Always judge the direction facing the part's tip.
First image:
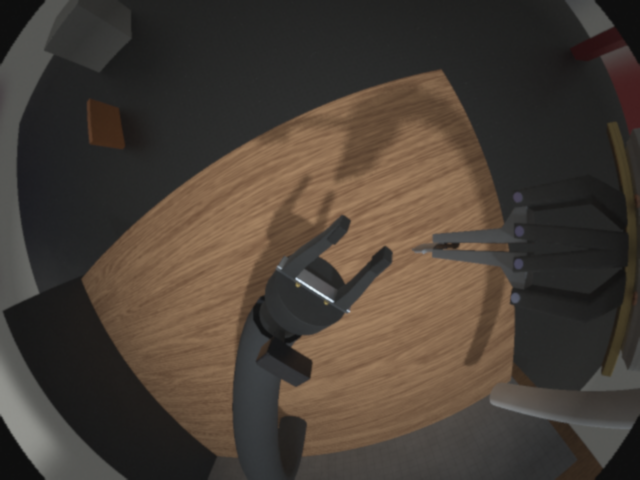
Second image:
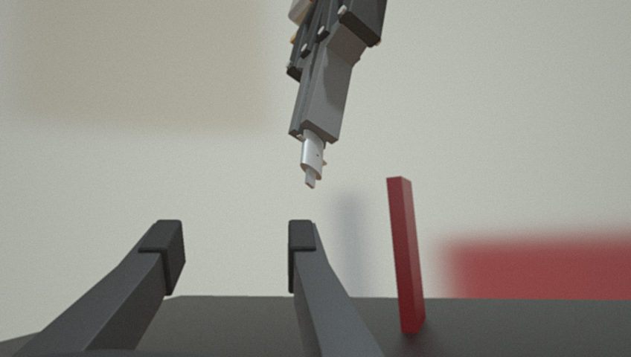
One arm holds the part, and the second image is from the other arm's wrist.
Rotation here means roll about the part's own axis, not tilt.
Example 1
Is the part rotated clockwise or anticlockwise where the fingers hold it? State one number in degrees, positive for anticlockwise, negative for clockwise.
-18
